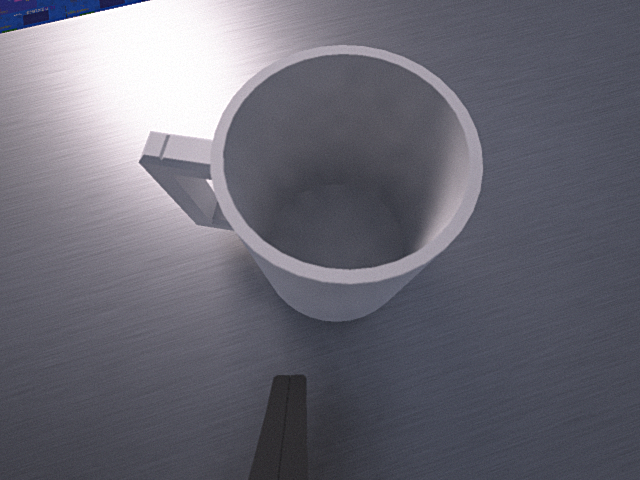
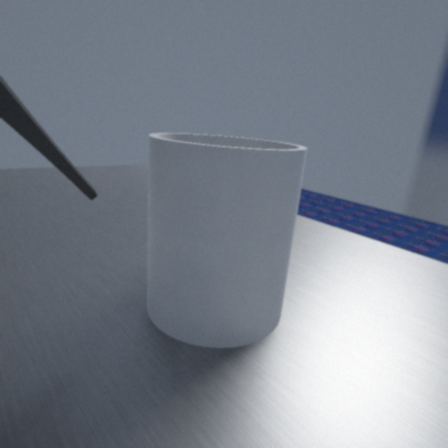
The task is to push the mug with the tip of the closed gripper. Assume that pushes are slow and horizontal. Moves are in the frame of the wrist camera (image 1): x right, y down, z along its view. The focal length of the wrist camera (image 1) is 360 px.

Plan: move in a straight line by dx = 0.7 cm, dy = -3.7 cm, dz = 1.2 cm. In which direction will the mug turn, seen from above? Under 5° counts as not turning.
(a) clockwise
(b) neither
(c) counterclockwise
b

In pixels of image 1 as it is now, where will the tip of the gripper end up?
(313, 255)

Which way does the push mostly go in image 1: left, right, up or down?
up

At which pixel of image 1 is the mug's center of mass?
(323, 216)

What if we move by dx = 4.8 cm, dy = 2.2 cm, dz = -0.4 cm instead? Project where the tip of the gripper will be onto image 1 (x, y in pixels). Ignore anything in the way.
(453, 459)

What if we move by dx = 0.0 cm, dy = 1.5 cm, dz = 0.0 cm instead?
(290, 429)

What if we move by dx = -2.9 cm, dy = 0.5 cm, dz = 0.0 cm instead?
(194, 395)
